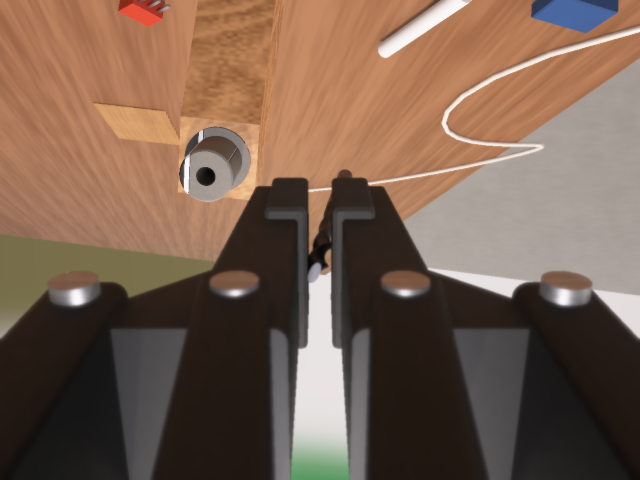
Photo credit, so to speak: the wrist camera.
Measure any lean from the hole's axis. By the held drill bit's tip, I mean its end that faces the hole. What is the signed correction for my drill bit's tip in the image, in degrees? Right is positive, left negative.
-5.1°

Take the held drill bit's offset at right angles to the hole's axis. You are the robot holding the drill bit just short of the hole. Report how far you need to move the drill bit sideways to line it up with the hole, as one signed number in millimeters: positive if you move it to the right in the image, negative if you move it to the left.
-29 mm

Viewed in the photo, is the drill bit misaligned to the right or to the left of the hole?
Right

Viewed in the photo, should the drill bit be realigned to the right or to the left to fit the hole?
Left

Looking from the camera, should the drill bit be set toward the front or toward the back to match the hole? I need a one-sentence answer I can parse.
It should be set toward the back.

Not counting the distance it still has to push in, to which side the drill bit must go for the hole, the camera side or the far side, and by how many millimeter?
To the far side, 11 mm.
